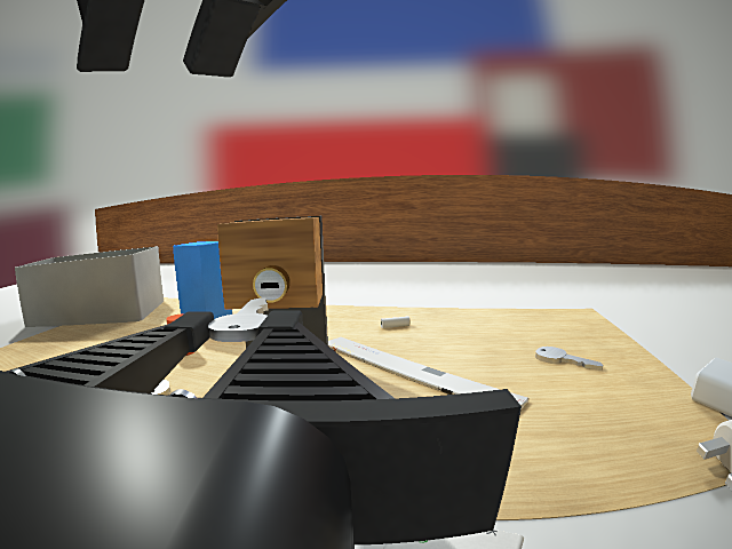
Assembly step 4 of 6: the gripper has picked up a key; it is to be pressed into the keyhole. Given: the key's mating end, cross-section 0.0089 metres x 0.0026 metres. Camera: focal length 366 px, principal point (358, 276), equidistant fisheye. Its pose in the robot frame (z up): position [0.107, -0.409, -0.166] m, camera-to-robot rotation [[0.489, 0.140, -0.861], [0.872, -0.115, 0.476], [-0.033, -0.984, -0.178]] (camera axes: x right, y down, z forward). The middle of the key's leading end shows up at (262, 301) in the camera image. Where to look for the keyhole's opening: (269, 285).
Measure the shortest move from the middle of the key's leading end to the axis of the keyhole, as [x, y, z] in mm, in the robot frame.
[-0.8, -1.5, 2.4]

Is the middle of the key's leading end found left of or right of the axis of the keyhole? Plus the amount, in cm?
0.18 cm right

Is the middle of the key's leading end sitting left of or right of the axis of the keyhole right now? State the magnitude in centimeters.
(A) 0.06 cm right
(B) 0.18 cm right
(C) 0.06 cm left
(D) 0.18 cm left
B

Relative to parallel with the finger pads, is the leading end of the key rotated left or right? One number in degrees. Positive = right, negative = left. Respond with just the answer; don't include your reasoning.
-1.8

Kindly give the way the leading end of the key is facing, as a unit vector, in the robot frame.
[-0.89, 0.45, -0.01]

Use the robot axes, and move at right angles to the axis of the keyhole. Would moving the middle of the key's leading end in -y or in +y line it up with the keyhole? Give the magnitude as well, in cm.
0.15 cm -y

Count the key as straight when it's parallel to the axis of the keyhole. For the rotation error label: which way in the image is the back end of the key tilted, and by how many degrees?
Right, 1.8°

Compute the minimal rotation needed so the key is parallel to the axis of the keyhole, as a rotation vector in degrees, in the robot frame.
[0, 1, -2]

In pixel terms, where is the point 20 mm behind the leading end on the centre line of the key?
(251, 313)

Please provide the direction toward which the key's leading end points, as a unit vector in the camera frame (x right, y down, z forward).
[-0.04, -0.17, 0.99]

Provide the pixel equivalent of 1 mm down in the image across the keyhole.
2.0

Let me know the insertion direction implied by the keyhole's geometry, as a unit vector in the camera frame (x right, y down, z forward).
[-0.01, -0.18, 0.98]

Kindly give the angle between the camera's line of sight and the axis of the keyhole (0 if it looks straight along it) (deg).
17.5

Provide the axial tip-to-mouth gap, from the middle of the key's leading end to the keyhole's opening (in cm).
2.21

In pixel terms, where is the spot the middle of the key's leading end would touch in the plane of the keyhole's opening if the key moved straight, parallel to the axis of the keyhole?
(273, 290)

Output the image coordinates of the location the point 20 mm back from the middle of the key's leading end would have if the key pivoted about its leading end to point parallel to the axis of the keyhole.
(250, 313)
